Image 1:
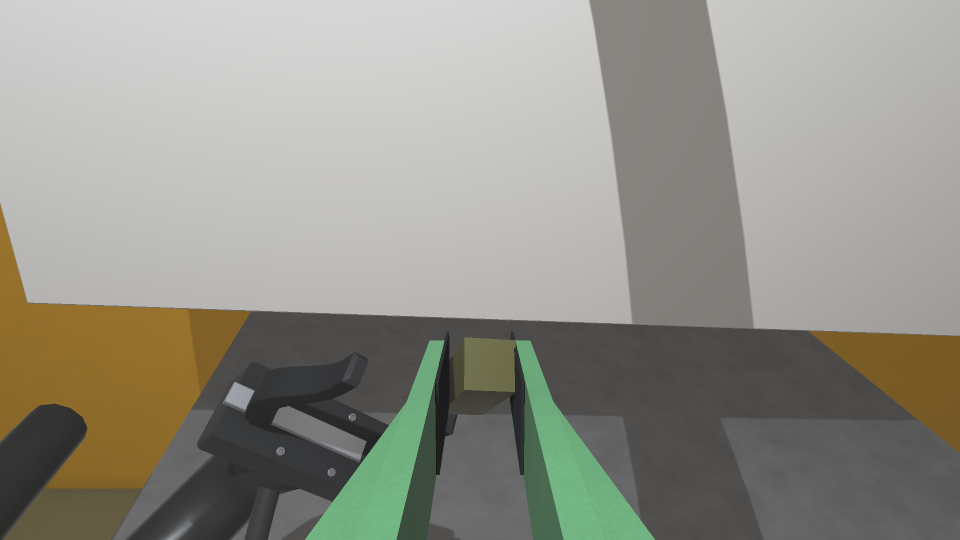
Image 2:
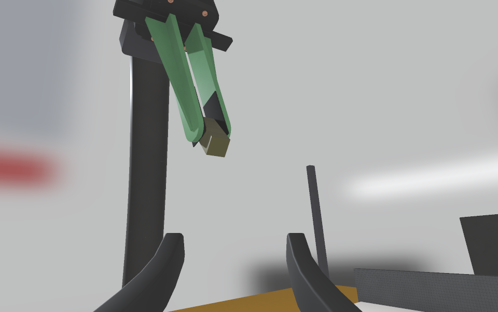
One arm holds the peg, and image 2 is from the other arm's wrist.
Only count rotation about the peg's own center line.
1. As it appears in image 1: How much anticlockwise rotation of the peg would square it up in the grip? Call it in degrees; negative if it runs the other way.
0
